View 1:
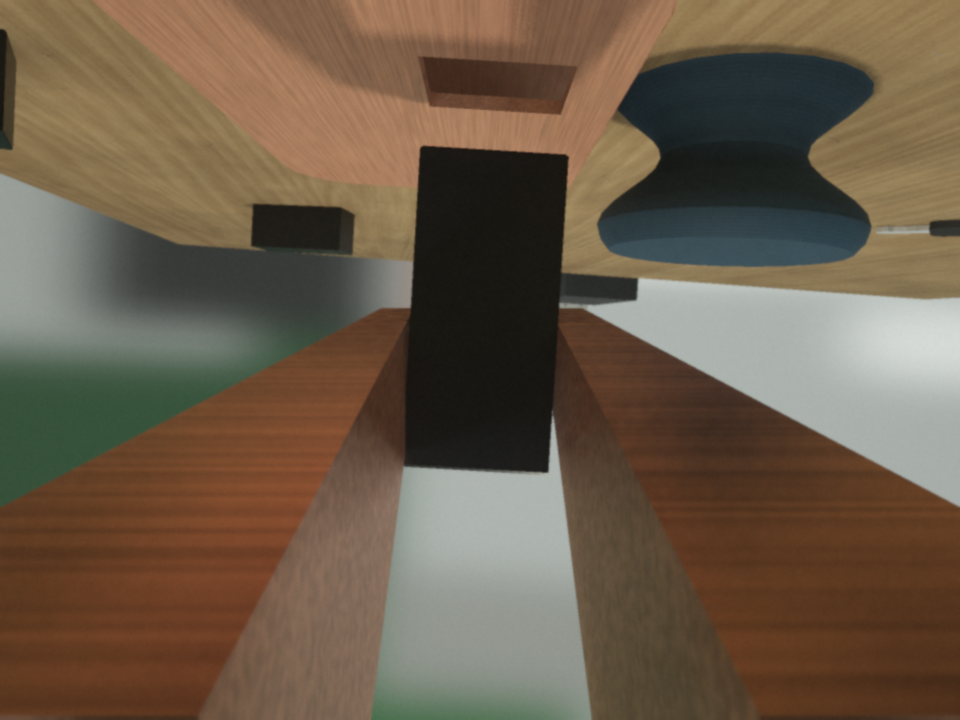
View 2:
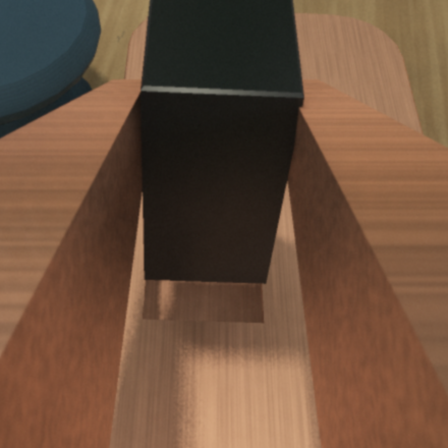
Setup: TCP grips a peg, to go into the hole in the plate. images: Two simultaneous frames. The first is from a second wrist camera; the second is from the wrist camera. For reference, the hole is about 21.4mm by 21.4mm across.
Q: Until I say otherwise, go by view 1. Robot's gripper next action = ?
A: It's lined up and straight, so slide it straight in.
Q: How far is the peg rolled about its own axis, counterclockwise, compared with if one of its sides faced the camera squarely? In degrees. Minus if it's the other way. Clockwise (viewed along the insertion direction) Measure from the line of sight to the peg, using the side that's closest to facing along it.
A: 0
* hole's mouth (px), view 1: (496, 88)
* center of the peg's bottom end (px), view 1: (493, 166)
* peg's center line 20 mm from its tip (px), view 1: (485, 300)
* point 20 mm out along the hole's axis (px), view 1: (487, 223)
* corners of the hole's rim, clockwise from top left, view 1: (417, 56), (578, 66), (560, 114), (429, 106)
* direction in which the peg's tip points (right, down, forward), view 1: [0.06, -1.00, -0.03]
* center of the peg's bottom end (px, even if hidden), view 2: (205, 232)
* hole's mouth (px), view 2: (204, 269)
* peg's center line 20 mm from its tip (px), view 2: (212, 157)
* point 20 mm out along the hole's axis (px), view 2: (210, 203)
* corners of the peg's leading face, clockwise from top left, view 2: (153, 187), (258, 191), (263, 282), (146, 279)
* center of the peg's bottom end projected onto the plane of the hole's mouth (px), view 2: (202, 268)
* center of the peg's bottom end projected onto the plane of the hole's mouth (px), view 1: (498, 88)
